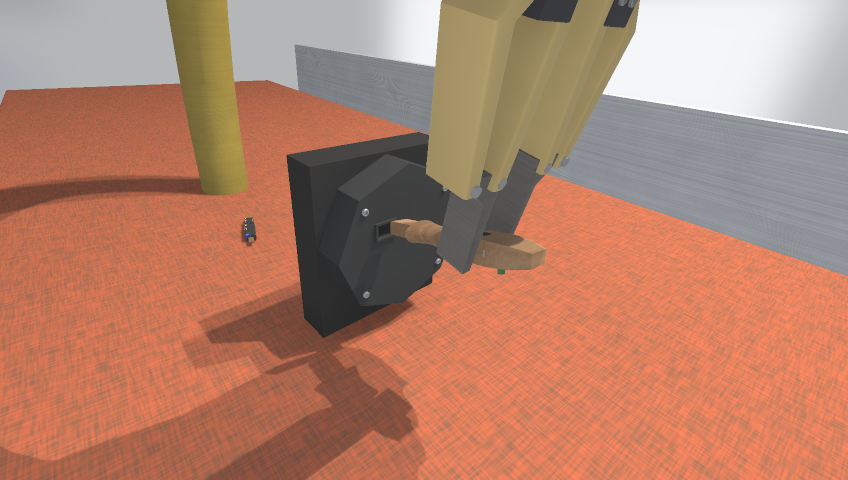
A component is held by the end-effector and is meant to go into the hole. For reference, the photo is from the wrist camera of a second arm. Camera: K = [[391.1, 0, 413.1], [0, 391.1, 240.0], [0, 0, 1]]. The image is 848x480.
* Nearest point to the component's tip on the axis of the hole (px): [393, 234]
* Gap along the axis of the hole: 6.3 mm
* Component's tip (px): [396, 225]
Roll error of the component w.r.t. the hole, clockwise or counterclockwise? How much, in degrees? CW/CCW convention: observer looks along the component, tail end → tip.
Clockwise, 10°
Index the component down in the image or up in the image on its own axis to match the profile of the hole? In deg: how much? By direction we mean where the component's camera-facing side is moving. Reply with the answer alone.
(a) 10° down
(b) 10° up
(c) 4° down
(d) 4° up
a
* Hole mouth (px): [387, 230]
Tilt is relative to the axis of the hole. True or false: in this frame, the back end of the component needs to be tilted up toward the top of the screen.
False
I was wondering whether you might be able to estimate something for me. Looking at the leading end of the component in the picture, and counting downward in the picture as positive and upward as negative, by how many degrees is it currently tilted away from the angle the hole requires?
+11°
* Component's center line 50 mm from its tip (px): [467, 242]
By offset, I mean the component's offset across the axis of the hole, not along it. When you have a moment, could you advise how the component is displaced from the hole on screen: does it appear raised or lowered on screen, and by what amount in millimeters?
Raised, 5.1 mm
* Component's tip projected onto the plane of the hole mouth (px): [389, 222]
